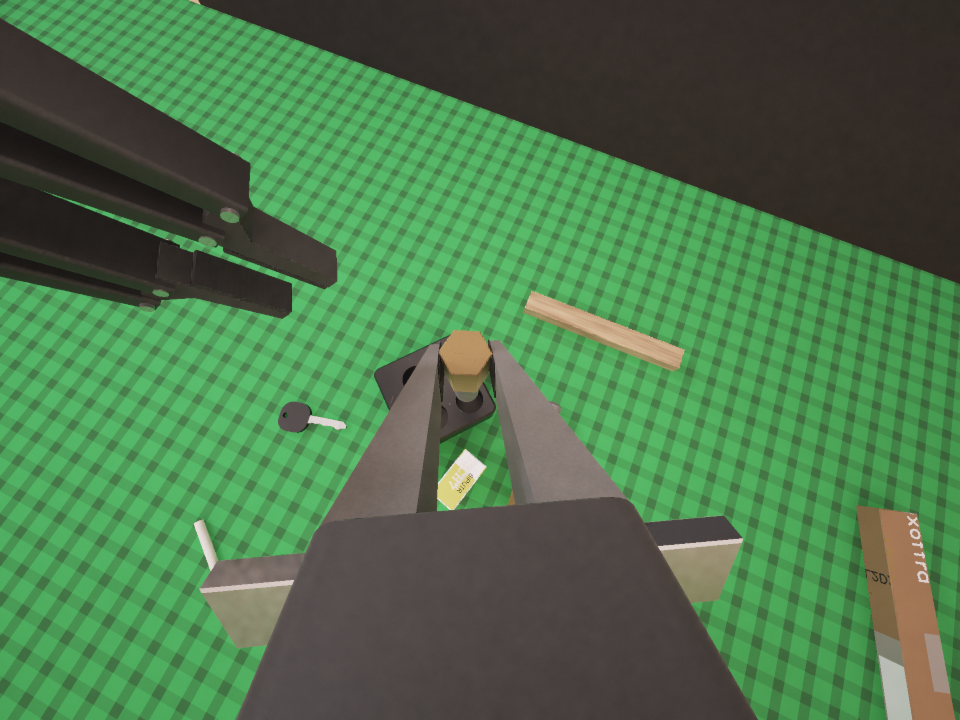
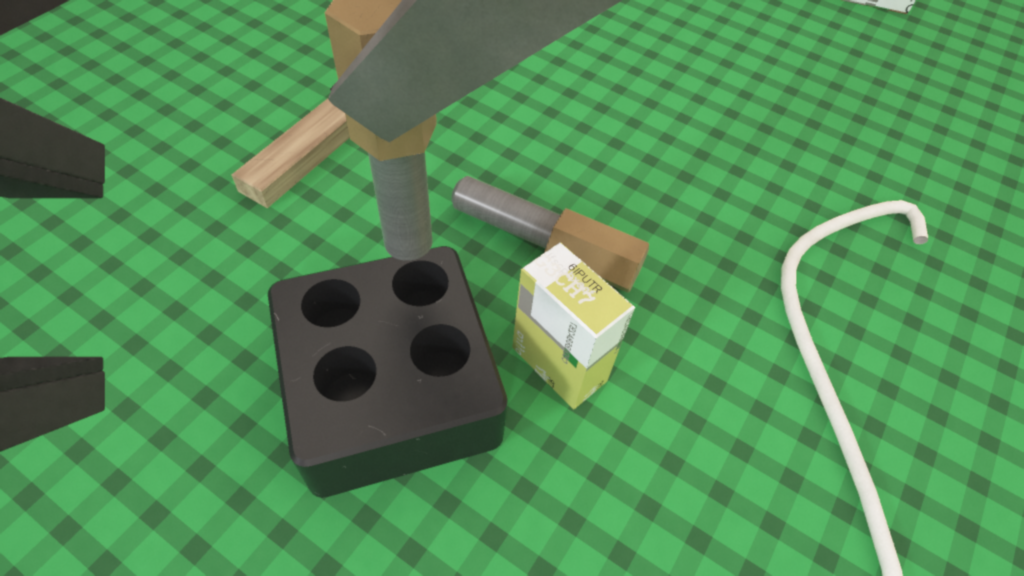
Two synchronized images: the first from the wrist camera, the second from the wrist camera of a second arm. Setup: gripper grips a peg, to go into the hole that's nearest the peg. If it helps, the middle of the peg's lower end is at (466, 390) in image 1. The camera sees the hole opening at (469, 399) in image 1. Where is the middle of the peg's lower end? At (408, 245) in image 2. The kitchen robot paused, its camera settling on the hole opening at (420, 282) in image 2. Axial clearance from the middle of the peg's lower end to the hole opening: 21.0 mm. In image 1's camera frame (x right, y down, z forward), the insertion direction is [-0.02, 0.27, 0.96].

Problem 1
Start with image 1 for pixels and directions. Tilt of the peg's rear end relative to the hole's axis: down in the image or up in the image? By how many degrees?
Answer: 1° up
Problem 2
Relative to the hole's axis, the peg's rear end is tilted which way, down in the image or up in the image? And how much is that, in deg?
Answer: 1° up
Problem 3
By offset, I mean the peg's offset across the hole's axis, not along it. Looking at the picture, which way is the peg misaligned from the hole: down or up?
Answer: Up
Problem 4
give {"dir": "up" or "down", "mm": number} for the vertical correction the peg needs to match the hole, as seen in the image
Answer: {"dir": "down", "mm": 2.0}
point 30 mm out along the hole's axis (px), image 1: (469, 391)
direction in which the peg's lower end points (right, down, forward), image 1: [-0.03, 0.28, 0.96]
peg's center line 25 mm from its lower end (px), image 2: (401, 188)
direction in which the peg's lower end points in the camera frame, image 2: [-0.04, 0.58, 0.81]
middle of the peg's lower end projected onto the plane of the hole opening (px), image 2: (413, 285)
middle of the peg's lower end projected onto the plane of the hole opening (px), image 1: (467, 396)
